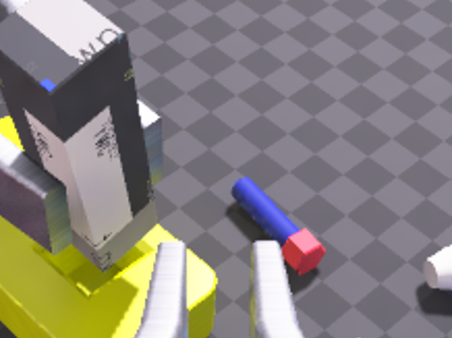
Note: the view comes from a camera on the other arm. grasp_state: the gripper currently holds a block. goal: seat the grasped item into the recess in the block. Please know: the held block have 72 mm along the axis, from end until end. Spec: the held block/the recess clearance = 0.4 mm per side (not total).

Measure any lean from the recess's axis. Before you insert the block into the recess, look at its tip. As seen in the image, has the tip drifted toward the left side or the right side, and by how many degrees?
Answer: The right side, 5 degrees

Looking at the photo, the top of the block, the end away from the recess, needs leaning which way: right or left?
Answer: right

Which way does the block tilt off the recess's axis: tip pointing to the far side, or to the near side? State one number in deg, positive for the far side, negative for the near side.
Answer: 11

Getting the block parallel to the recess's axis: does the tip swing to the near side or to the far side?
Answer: near side

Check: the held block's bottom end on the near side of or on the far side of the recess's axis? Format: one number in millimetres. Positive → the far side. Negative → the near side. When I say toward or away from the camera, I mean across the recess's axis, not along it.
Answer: -3.4

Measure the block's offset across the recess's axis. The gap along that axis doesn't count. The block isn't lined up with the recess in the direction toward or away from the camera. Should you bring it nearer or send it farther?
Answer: Farther

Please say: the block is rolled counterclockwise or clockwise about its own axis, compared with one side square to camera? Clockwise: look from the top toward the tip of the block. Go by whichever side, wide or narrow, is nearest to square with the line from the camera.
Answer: counterclockwise
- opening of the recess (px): [92, 248]
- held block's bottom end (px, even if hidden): [105, 226]
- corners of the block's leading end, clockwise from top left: [55, 227], [106, 183], [155, 224], [104, 271]
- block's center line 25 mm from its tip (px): [91, 173]
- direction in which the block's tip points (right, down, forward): [0.02, 0.40, 0.91]
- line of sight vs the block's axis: 30°
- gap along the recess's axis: 12.6 mm
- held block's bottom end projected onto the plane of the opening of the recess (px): [108, 257]
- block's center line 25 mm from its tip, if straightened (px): [99, 156]
